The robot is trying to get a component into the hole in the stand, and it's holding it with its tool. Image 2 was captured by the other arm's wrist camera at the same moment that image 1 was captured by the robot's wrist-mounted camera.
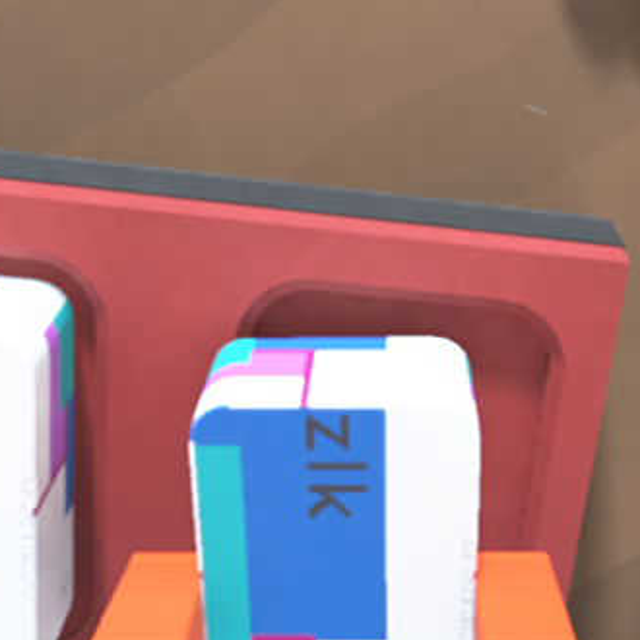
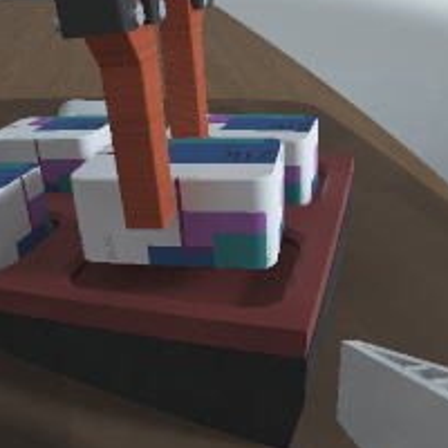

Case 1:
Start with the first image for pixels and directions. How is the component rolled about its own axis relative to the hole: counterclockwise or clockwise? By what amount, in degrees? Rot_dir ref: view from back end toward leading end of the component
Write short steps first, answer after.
Across its leading end, its midline runs from (222, 518) to (466, 518)
Matched to the hole, that would run from (222, 506) to (465, 530)
So it's rolled about 6° counterclockwise
Answer: counterclockwise, 6°
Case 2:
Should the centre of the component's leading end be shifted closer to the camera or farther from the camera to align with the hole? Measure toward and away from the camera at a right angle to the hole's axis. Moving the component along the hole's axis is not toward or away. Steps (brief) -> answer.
The first image: leading end at (344, 518), hole at (383, 505)
The second image: leading end at (187, 237), hole at (186, 255)
Let g be the gap along the axis, d the offset away from the first image's camera, and s the offset to the right in the first image
s ≈ -5.4 mm
In the first image it looks 1.9 mm out along the axis: 0.42 g + 0.91 d + 0.03 s = 1.9
In the second image it looks 5.0 mm out along the axis: 0.89 g + 0.15 d - 0.43 s = 5.0
Solving: g = 2.8 mm, d = 1.0 mm
Answer: closer
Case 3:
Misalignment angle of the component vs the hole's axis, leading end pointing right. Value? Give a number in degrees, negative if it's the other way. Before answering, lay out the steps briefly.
Leading end at (344, 518)
20 mm back along its center line: (339, 585)
If it were straight, that would be at (339, 585)
The difference has a component of 0.0 px left
At about 7.84 px/mm, that's 0.0 / 7.84 = 0.0 mm
Its back end leans asin(0.0 / 20) = 0° that way
Answer: 0
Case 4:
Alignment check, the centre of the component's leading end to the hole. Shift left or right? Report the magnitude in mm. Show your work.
Leading end at (344, 518), hole at (383, 505)
Gap along the axis ≈ 2.8 mm
Pushed straight in, it lands at (345, 509)
Its miss has a component of 38.0 px left
Scale that way ≈ 7.05 px/mm
Offset = 38.0 / 7.05 = 5.4 mm
Answer: right, 5.4 mm
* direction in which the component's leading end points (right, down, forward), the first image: [-0.01, -0.46, 0.89]
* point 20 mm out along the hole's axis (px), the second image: (179, 187)
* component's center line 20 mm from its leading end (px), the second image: (181, 170)
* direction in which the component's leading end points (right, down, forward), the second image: [0.11, 0.89, 0.44]
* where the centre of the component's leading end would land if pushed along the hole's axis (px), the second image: (188, 246)
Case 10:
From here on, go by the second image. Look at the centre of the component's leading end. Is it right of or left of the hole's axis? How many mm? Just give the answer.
right, 0.9 mm
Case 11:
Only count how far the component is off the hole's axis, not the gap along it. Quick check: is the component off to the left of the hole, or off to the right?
It's off to the right.
